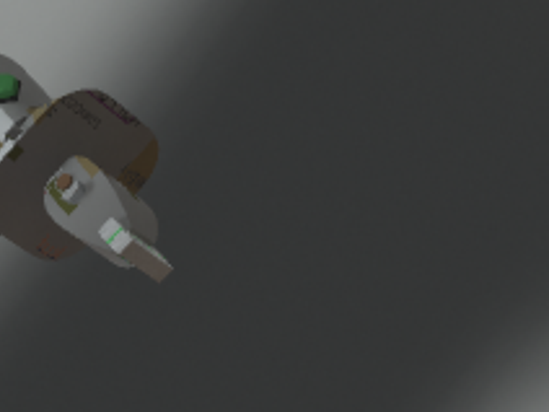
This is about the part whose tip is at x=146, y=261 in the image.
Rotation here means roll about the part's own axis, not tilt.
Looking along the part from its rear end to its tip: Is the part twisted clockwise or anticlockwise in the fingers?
Clockwise
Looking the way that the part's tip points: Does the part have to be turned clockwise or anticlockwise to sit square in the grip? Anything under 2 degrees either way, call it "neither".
Anticlockwise
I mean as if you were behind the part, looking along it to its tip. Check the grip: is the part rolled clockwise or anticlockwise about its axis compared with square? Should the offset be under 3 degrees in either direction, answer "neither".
Clockwise
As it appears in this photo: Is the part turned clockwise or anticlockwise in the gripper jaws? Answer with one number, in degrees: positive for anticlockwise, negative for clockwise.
12
